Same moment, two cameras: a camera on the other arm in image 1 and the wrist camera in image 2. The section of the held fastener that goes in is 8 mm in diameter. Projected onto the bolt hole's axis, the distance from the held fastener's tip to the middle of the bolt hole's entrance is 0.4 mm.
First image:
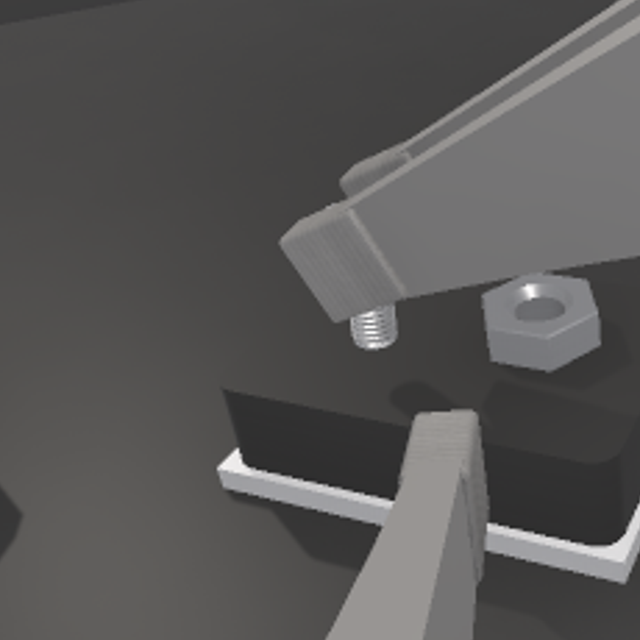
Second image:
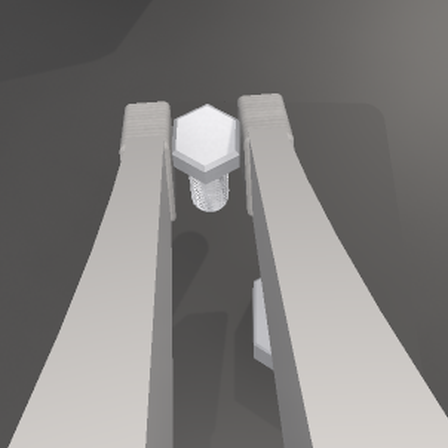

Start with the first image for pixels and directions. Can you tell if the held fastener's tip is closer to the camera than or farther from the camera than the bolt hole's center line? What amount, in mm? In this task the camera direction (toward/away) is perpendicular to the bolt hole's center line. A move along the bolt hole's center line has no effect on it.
Closer, 4.5 mm
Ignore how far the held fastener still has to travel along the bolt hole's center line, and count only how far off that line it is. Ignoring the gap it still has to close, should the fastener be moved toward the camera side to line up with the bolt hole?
No
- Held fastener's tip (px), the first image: (375, 337)
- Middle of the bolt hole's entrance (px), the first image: (538, 302)
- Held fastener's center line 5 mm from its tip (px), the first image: (372, 314)
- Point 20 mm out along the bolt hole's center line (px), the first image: (529, 207)
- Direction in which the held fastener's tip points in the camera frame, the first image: [0.00, 0.85, 0.53]
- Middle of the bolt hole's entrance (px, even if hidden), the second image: (308, 312)
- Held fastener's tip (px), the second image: (210, 195)
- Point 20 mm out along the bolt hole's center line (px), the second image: (315, 268)
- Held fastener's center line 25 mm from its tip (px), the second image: (205, 136)
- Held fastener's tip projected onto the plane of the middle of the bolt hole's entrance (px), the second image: (210, 196)
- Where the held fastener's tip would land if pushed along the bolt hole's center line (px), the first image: (376, 339)
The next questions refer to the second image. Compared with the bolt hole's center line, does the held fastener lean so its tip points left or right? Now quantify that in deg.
Left, 0.4°
